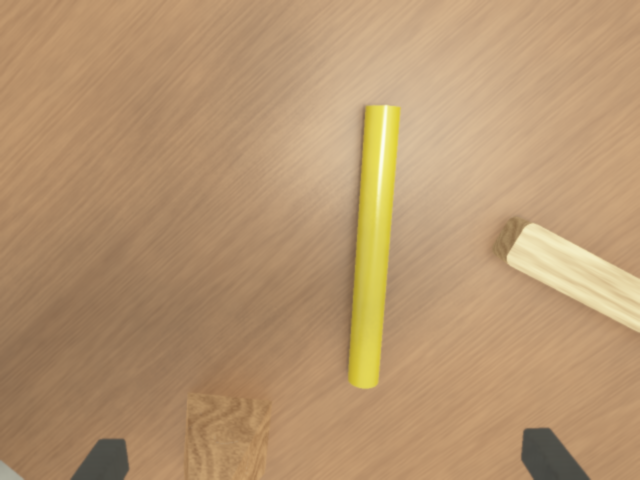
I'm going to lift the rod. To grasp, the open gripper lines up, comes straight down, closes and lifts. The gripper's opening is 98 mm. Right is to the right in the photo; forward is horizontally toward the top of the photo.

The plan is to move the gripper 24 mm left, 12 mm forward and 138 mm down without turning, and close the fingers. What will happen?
A finger hits the rod on the way in.

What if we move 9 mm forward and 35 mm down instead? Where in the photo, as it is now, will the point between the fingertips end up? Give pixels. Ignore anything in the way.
(323, 352)
